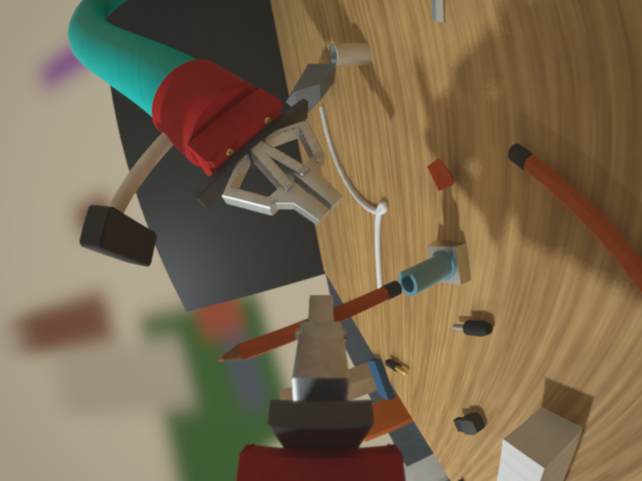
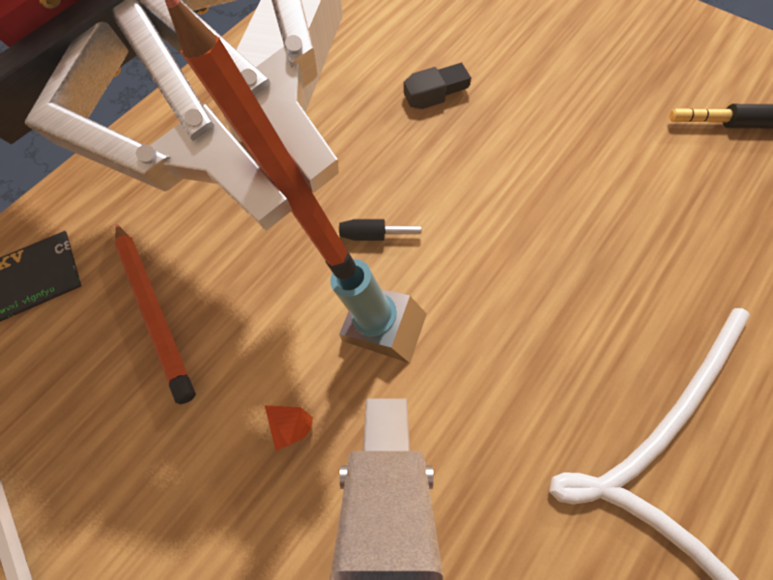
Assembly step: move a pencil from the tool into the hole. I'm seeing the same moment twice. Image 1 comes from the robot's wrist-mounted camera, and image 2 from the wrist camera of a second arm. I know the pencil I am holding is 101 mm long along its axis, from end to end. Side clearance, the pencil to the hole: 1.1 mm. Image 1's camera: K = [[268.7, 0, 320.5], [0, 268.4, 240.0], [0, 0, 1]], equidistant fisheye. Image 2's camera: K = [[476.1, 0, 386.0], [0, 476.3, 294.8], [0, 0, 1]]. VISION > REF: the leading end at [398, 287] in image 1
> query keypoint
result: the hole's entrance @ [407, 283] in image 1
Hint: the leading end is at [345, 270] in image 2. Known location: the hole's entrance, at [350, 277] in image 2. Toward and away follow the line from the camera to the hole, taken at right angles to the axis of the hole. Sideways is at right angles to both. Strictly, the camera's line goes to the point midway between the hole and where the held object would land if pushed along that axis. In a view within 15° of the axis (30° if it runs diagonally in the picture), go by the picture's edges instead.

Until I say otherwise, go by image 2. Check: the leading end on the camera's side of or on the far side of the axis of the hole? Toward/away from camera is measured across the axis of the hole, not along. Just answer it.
camera's side
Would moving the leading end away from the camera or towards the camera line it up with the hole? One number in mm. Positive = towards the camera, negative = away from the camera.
-0.7
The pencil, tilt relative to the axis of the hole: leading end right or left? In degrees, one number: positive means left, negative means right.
0
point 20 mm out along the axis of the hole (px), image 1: [380, 296]
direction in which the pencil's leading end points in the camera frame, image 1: [0.88, -0.27, 0.39]
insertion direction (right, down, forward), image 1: [0.88, -0.27, 0.39]
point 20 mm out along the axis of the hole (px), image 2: [331, 248]
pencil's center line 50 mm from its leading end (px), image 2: [286, 178]
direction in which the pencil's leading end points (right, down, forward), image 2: [0.25, 0.45, 0.86]
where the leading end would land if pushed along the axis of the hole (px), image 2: [351, 278]
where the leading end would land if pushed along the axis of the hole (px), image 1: [406, 282]
